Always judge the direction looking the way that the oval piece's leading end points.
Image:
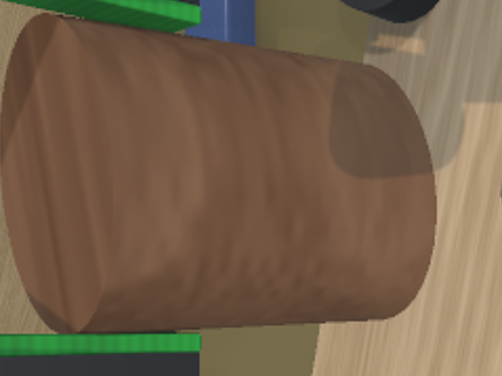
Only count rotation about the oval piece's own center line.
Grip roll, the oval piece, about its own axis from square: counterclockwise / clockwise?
counterclockwise
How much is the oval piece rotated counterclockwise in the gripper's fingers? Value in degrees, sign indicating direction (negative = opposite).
17
